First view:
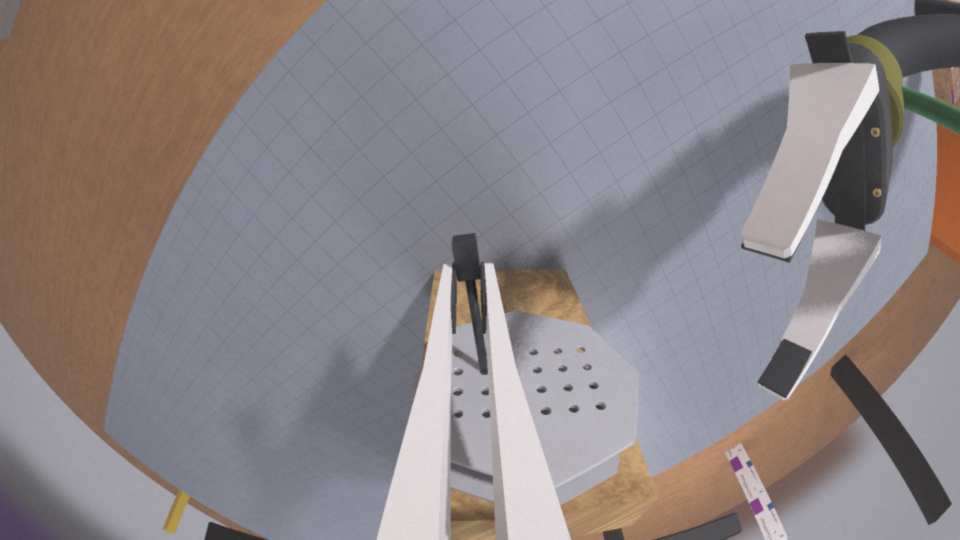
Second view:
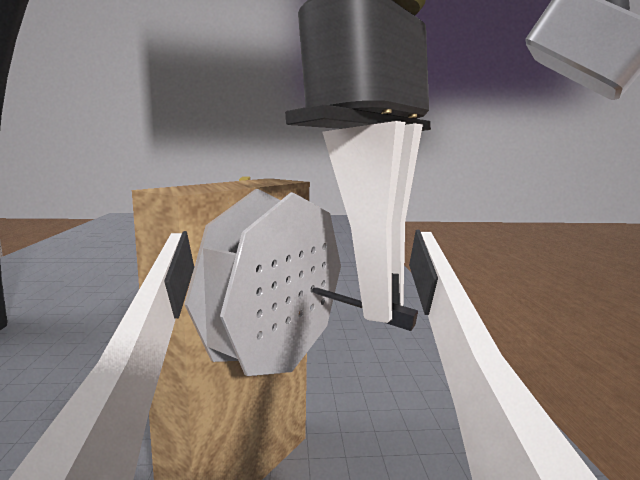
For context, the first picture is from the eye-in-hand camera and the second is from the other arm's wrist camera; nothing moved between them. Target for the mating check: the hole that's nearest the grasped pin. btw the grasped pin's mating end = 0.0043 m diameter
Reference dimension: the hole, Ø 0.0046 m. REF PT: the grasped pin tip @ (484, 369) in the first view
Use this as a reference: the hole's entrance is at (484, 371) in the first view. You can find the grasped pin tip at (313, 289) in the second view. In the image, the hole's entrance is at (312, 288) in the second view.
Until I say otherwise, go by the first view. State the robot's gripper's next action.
Swing the grasped pin's back end 8 deg right and 6 deg to the near side, pivoting on its tip. Move the grasped pin 0.05 cm to the near side. Then slide it straight in.

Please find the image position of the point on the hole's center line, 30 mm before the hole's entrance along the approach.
(485, 321)

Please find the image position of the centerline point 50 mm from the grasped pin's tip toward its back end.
(469, 273)

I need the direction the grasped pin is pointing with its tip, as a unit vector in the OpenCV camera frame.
[0.12, 0.91, 0.40]

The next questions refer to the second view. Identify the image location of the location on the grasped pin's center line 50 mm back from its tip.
(389, 313)

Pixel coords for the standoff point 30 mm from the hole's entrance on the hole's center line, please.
(354, 299)

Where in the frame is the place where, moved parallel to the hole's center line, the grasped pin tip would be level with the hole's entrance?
(312, 289)

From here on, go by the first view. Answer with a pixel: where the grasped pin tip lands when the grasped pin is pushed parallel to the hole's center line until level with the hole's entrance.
(484, 370)

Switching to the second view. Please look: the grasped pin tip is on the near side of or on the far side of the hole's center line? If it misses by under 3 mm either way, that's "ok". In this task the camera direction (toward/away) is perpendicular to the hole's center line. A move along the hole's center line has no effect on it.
ok
